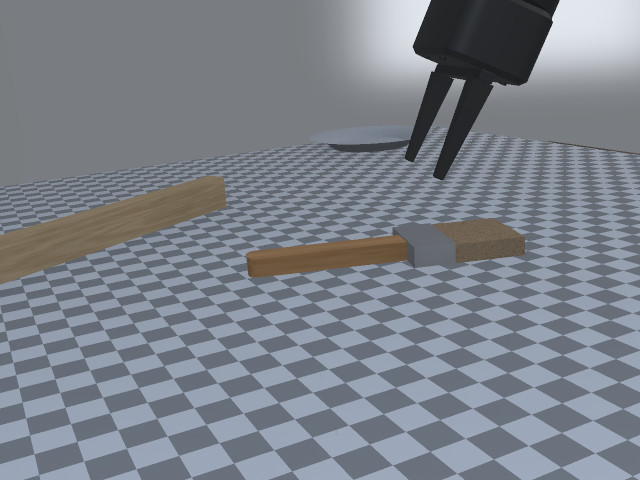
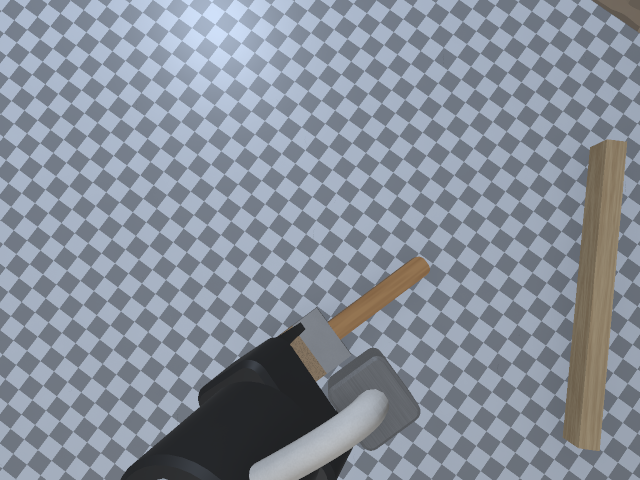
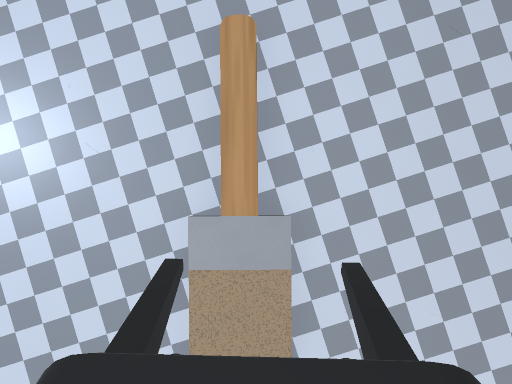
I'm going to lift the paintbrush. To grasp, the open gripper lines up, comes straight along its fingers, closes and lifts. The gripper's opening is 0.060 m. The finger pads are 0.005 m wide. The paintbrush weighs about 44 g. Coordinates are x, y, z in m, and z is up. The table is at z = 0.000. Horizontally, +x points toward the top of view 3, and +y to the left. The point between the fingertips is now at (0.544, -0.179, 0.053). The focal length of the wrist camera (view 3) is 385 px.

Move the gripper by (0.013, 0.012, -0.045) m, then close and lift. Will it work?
Yes.

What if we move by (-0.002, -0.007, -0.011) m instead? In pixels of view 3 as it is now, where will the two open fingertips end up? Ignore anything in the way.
(207, 265) and (354, 268)

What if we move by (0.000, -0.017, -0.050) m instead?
(236, 248) and (354, 250)

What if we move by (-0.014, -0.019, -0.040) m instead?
(240, 278) and (365, 281)

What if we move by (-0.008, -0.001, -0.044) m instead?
(204, 265) and (326, 267)
